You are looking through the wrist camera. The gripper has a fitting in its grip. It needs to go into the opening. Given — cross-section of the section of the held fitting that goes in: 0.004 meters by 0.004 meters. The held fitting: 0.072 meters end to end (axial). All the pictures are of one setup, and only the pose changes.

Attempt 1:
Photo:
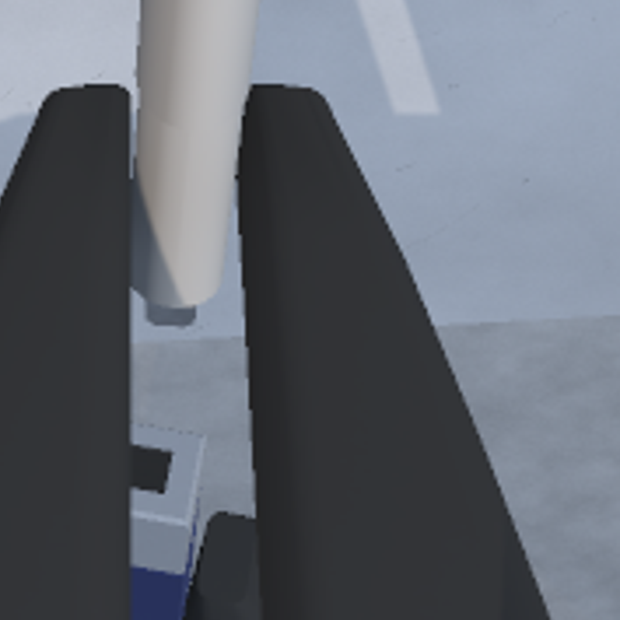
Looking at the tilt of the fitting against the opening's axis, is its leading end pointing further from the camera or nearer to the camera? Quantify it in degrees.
0.0°

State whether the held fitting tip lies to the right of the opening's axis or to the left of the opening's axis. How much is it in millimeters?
right, 1 mm

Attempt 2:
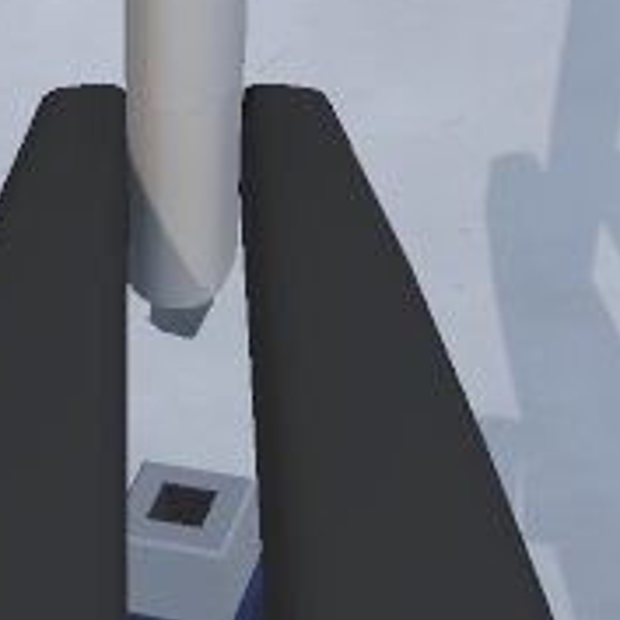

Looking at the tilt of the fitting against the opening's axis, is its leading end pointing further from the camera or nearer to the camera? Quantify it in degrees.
further, 10.6°

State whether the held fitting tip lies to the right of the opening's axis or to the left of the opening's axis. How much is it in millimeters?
right, 1 mm

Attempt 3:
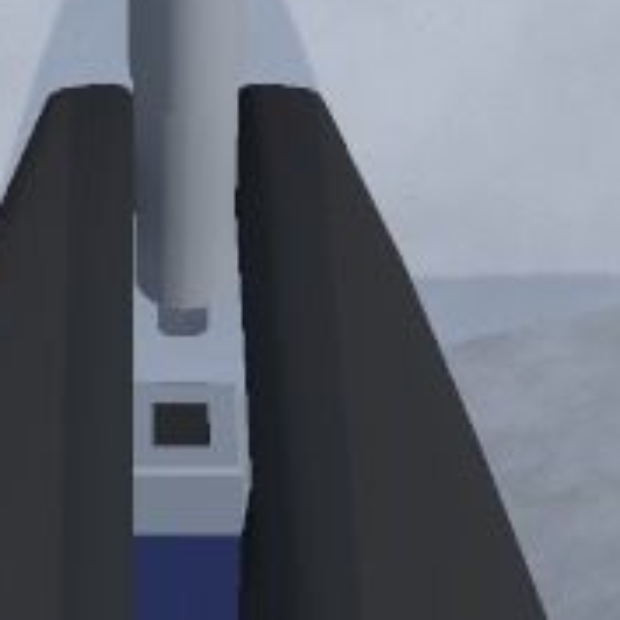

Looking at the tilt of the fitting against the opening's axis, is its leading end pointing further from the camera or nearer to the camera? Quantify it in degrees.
0.0°

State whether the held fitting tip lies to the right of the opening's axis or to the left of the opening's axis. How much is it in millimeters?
0 mm

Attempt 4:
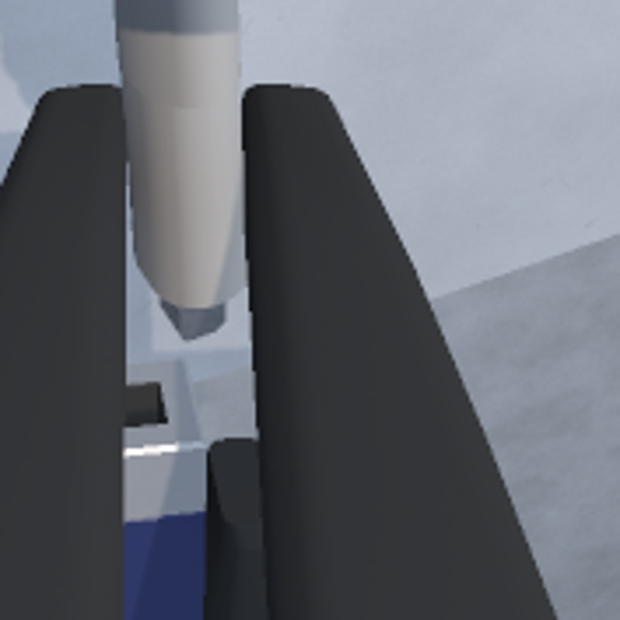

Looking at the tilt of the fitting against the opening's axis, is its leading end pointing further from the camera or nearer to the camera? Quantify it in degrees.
further, 0.3°

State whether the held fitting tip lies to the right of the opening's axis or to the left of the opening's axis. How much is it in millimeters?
right, 5 mm
